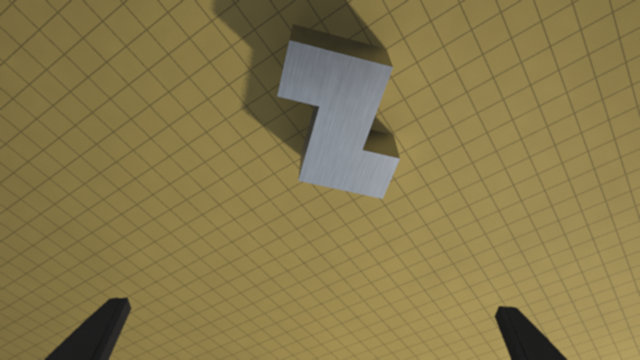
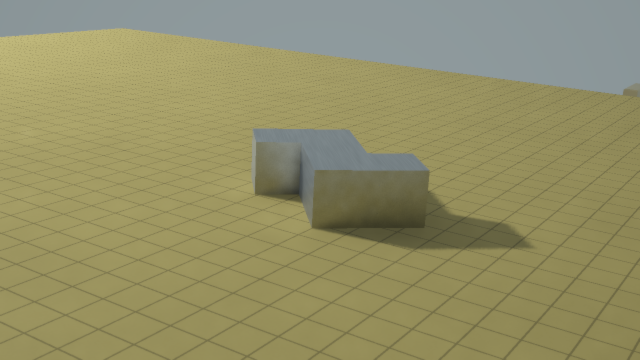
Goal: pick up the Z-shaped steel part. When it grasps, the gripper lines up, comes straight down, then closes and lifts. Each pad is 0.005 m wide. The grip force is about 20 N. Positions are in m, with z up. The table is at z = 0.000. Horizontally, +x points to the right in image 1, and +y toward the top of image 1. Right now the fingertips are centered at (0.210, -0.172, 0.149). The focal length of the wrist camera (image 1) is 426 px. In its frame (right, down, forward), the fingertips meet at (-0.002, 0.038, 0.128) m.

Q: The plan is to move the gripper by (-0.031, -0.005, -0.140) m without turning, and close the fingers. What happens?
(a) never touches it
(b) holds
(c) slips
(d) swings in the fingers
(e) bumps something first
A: e

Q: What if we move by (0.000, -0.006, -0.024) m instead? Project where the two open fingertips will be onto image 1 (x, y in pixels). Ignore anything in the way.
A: (160, 257) and (469, 264)

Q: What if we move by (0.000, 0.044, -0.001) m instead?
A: (85, 178) and (537, 189)

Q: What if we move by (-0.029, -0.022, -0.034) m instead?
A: (102, 268) and (380, 274)
